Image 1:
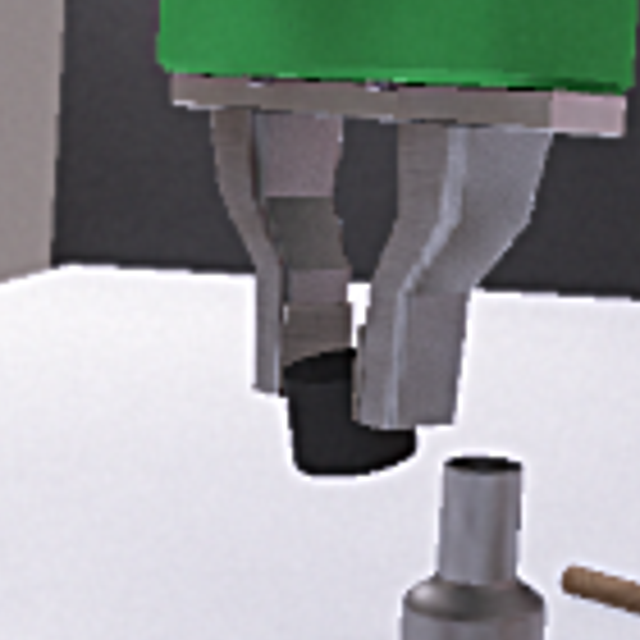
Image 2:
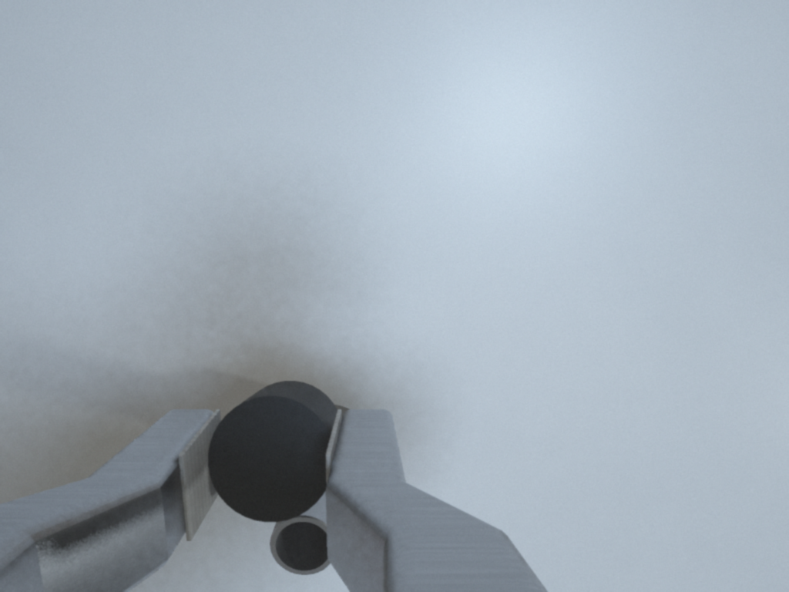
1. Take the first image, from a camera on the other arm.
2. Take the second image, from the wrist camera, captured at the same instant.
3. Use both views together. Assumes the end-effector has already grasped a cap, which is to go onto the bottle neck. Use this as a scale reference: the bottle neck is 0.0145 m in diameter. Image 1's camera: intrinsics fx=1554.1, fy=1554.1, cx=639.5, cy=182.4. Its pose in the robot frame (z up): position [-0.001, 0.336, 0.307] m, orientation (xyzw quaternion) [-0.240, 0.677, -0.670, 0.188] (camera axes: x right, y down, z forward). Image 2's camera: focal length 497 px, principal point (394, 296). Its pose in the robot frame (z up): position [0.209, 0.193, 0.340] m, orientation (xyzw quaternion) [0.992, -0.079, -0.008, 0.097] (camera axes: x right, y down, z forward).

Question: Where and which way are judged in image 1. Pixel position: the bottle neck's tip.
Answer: (483, 463)

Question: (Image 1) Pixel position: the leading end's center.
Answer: (356, 456)

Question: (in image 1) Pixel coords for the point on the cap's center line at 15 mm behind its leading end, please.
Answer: (345, 369)

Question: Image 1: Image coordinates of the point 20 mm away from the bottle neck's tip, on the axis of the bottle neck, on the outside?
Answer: (490, 353)

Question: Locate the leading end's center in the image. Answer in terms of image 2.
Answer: (290, 433)

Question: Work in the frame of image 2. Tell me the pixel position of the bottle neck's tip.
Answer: (303, 546)

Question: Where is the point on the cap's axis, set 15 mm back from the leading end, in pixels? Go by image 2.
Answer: (272, 457)

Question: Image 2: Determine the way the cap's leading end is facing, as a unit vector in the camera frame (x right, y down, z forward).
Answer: [-0.01, 0.01, 1.00]

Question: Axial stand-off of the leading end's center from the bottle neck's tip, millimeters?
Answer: 4.4 mm

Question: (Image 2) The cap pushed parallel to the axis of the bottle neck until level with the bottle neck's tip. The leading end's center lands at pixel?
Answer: (294, 423)

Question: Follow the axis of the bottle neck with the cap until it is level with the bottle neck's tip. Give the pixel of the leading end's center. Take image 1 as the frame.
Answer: (355, 482)

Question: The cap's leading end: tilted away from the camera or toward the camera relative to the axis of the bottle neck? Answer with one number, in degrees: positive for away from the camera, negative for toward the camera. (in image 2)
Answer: 11

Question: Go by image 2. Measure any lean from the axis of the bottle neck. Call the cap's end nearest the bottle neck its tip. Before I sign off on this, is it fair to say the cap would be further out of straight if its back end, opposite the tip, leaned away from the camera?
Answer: No

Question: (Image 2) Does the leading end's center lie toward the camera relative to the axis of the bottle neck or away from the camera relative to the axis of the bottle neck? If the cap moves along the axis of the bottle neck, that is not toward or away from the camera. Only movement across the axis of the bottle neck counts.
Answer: Toward

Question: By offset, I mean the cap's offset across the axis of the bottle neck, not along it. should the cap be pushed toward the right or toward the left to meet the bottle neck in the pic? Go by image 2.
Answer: toward the right

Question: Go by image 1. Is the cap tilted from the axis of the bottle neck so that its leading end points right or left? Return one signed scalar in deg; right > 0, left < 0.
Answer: 10

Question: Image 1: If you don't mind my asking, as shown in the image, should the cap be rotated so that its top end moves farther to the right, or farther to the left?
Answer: Its top end should move 10° farther to the right.

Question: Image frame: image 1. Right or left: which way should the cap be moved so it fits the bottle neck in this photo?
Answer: right
